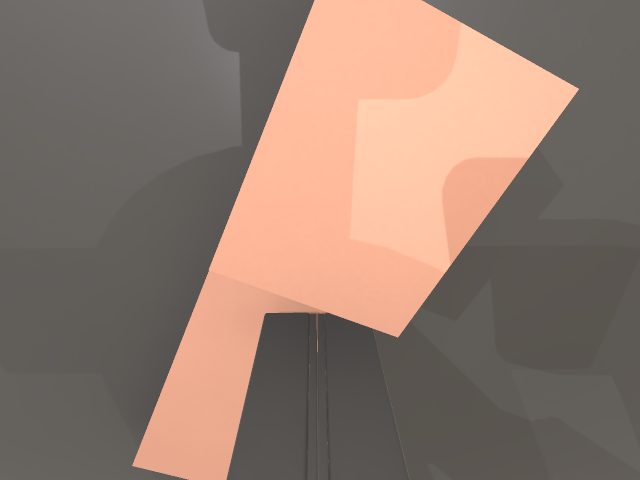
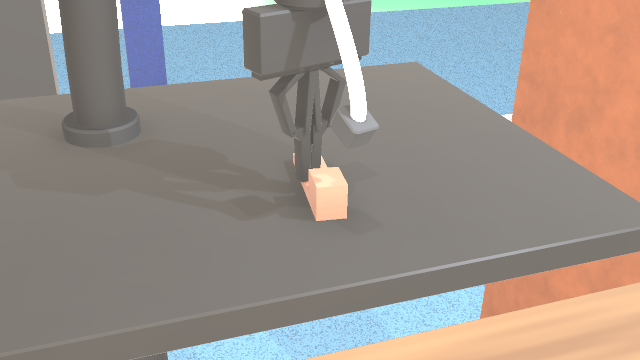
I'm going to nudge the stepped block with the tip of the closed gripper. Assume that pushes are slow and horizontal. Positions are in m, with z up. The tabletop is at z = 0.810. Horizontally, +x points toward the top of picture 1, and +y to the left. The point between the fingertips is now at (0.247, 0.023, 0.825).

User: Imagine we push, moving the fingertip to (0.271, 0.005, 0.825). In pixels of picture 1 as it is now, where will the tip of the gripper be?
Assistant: (411, 238)

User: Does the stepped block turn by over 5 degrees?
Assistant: Yes.

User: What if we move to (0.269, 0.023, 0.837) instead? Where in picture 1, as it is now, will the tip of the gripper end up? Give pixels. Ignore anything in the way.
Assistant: (317, 288)

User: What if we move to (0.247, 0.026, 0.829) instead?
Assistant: (304, 349)
